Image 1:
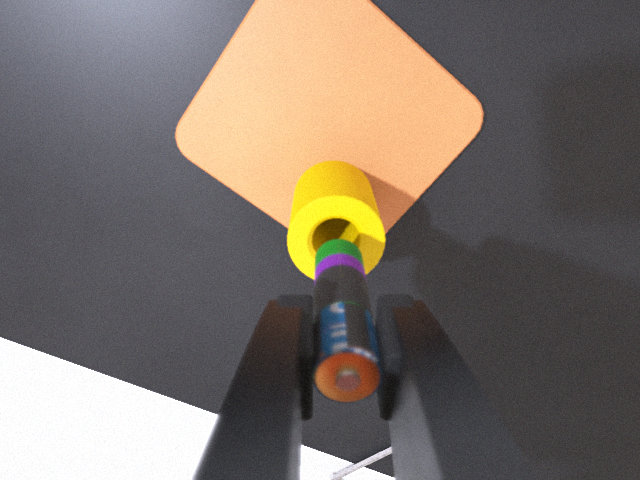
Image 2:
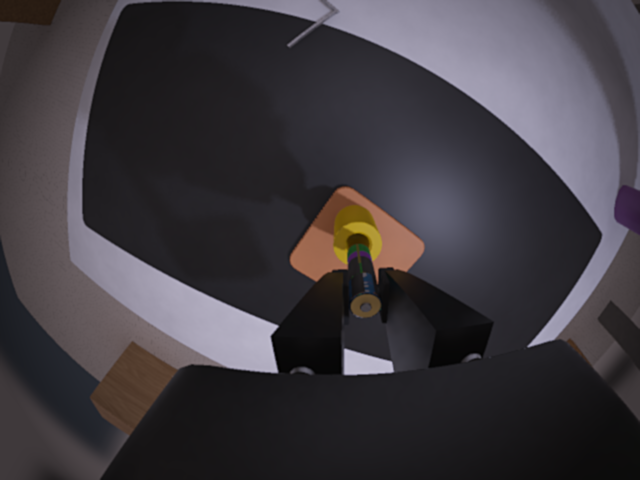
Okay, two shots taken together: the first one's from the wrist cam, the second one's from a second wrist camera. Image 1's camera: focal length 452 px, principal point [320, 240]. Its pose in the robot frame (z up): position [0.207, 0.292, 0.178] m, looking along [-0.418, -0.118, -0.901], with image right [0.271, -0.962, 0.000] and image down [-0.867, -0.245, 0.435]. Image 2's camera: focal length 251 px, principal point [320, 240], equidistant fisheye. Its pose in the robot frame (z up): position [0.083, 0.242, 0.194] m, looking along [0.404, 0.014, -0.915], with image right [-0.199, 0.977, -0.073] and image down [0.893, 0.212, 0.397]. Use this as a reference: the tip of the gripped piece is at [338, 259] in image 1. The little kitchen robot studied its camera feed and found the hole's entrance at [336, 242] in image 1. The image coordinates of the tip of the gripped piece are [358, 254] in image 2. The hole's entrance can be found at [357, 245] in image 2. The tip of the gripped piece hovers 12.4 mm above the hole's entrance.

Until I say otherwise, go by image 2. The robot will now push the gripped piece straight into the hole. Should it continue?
Yes. It's lined up and straight, so push it straight in.
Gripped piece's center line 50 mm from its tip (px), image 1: [347, 378]
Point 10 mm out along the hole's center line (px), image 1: [337, 256]
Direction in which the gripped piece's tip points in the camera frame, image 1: [0.00, -0.43, 0.90]
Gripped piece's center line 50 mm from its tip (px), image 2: [365, 306]
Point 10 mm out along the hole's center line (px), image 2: [358, 252]
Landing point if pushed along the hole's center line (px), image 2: [357, 245]
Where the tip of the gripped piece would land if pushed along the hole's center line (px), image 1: [337, 241]
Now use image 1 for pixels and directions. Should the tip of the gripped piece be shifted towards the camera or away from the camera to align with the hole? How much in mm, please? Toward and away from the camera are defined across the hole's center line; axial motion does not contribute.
Away, 0.3 mm
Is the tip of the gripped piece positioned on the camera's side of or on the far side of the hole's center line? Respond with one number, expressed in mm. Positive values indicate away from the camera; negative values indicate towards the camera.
-0.3
